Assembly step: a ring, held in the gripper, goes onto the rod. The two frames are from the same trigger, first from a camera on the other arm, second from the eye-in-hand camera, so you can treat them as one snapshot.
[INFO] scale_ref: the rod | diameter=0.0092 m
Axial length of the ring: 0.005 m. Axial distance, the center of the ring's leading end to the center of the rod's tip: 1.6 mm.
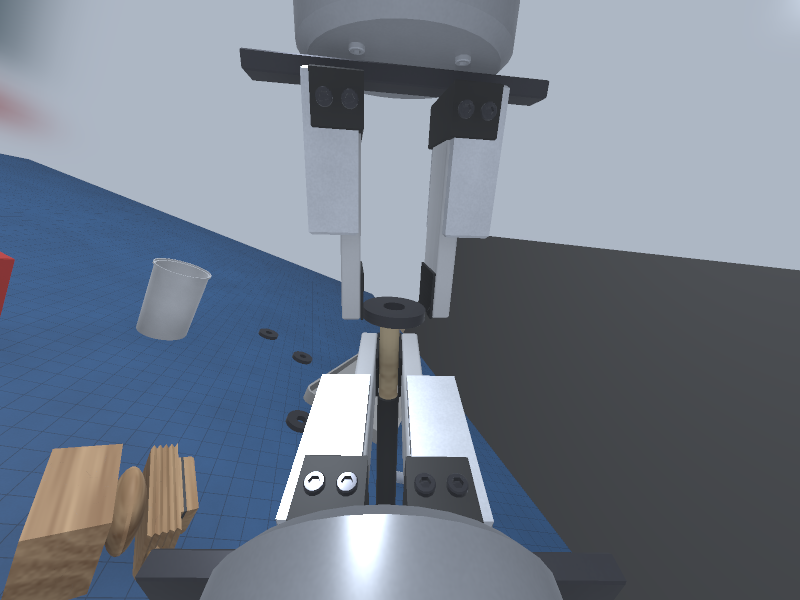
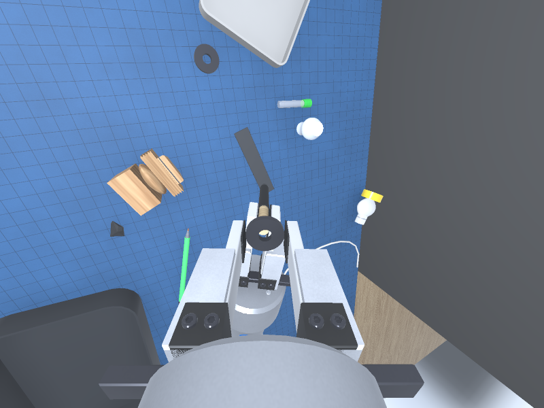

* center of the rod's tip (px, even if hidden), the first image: (389, 319)
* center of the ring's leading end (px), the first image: (393, 316)
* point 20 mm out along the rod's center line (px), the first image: (390, 277)
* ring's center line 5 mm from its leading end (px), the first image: (394, 306)
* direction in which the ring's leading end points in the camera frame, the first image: [-0.09, 0.95, 0.31]
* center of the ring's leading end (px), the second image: (264, 231)
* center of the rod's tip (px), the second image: (263, 229)
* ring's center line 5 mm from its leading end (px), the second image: (265, 235)
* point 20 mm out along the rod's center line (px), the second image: (262, 244)
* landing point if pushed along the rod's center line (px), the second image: (264, 230)
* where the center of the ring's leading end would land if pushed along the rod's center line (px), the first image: (393, 320)

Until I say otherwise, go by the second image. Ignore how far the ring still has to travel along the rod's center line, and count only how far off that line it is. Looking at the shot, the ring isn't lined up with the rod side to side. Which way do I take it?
Left

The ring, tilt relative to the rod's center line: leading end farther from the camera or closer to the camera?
closer

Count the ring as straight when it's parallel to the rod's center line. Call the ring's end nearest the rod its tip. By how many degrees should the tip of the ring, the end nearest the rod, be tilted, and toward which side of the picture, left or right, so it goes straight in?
3° to the right

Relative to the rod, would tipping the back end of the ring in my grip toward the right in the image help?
No
